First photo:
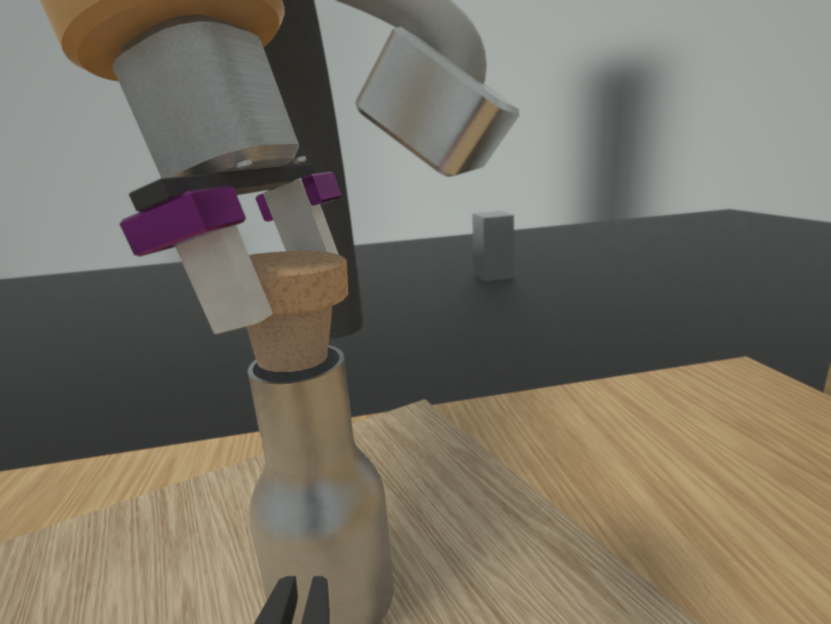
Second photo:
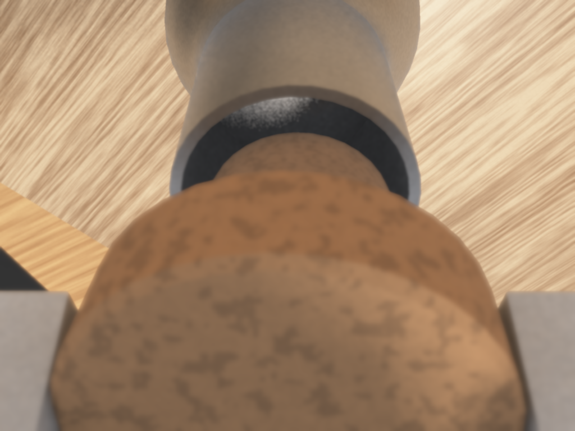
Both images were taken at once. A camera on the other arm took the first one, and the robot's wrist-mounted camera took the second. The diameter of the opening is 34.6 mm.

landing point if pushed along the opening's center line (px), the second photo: (299, 206)
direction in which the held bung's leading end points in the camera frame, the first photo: [0.01, 0.96, 0.29]
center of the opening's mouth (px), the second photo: (295, 199)
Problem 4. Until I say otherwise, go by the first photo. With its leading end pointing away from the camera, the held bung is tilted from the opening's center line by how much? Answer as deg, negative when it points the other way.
-1
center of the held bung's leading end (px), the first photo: (292, 358)
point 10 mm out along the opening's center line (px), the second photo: (295, 241)
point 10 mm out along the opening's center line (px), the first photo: (293, 339)
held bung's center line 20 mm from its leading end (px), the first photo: (288, 310)
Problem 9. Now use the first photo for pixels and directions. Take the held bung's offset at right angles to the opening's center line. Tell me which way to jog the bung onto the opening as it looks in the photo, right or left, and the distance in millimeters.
Right, 1.4 millimeters
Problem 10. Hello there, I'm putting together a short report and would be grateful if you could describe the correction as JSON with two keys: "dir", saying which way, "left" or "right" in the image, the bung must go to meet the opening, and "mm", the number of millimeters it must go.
{"dir": "right", "mm": 1.4}
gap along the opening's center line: 2.0 mm
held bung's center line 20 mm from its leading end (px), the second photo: (293, 305)
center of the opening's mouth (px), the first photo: (296, 362)
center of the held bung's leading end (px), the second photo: (299, 214)
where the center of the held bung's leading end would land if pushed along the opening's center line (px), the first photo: (293, 362)
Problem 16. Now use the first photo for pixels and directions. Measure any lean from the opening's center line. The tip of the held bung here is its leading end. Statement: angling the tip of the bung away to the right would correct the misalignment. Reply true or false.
true
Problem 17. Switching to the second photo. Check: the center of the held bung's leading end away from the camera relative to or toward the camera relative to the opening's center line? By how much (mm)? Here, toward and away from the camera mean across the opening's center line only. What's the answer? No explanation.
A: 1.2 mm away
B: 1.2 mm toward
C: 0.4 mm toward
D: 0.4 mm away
A
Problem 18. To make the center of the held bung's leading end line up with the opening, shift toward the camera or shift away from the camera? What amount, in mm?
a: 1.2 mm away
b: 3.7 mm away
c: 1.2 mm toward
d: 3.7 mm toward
c
